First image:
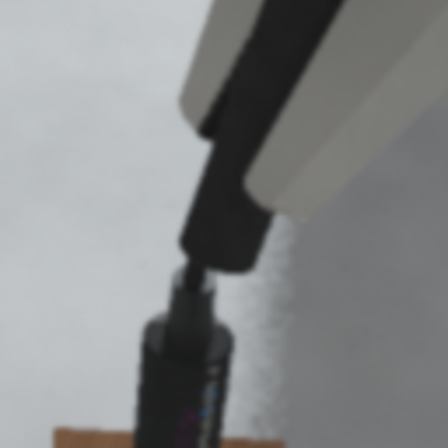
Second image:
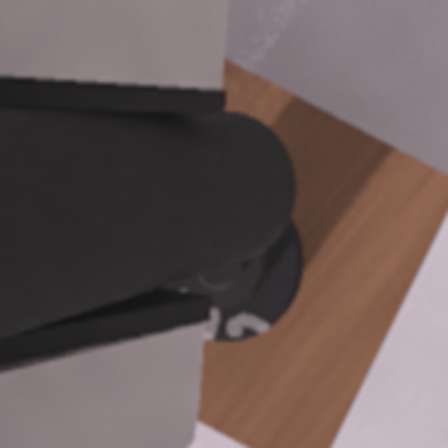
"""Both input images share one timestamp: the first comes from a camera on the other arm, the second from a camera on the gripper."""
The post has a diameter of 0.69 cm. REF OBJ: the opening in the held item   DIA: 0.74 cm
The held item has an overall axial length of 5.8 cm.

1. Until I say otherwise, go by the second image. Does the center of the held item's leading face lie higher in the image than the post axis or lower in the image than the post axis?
Higher
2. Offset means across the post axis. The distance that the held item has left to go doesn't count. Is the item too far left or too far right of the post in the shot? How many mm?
Right, 1 mm
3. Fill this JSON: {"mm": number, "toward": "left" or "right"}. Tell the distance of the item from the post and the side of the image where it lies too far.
{"mm": 1, "toward": "right"}
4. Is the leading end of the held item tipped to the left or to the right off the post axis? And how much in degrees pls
17.9 degrees right
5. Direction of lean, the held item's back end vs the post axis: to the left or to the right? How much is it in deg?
17.9 degrees left
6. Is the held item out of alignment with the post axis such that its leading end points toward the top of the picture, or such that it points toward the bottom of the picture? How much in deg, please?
4.7 degrees up
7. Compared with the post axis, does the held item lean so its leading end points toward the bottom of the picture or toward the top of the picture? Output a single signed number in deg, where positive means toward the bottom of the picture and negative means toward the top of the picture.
-4.7
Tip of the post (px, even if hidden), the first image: (199, 237)
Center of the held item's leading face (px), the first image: (215, 255)
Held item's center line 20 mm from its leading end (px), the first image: (267, 117)
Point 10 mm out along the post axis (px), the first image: (205, 176)
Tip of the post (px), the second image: (214, 271)
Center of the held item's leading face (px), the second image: (226, 186)
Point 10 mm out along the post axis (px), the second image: (204, 276)
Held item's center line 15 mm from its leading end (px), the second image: (136, 199)
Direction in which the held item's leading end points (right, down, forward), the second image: [0.26, 0.05, 0.96]
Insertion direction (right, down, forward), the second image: [-0.05, 0.14, 0.99]
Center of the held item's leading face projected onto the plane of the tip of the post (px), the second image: (227, 187)
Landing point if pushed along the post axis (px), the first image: (214, 265)
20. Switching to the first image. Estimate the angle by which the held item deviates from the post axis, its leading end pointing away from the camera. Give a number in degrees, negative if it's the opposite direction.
-13.8
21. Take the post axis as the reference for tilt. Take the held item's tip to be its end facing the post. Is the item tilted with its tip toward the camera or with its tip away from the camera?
It's tilted 13.8° with its tip toward the camera.
